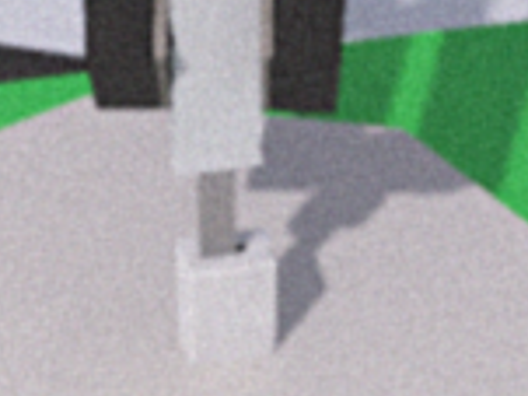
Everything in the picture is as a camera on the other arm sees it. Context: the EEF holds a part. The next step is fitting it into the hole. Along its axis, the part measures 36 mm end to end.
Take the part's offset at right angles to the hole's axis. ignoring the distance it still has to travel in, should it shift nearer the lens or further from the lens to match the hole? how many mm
further from the lens, 1 mm
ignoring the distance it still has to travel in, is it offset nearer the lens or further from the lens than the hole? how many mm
nearer the lens, 1 mm
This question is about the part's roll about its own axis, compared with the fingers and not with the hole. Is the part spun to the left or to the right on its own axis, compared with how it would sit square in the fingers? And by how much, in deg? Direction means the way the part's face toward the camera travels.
Unclear from this view: somewhere between 1.0° left and 34.0° right. I'd look again from closer, or from another side.
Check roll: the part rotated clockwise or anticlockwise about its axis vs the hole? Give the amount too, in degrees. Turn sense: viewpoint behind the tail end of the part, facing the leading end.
Hard to tell from this view: probably between 24.0° clockwise and 11.0° anticlockwise. I'd look again from closer, or from another side.
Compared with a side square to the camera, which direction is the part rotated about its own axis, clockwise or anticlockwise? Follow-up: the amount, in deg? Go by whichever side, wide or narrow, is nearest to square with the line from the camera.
Can't tell exactly from this view: probably between 4.0° anticlockwise and 38.0° anticlockwise. A closer look or another angle would help.
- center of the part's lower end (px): [217, 254]
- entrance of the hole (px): [226, 250]
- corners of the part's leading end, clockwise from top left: [198, 254], [235, 249], [236, 254], [199, 259]
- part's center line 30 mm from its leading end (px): [215, 35]
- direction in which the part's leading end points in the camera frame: [-0.02, 0.68, 0.73]
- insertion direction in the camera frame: [-0.02, 0.69, 0.73]
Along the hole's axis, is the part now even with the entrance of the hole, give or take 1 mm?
yes
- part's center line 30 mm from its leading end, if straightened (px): [216, 33]
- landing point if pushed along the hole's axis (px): [217, 256]
